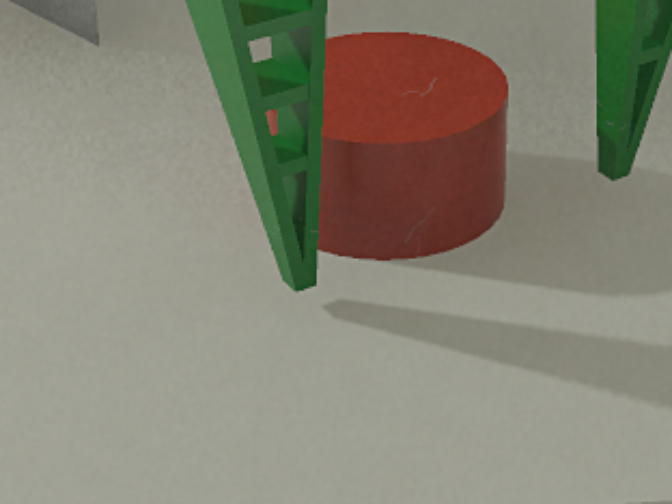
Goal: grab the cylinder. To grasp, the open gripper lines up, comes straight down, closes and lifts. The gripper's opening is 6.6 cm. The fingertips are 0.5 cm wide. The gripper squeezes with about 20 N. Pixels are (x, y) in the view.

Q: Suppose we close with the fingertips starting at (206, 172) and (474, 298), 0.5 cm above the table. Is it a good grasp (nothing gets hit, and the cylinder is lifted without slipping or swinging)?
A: No
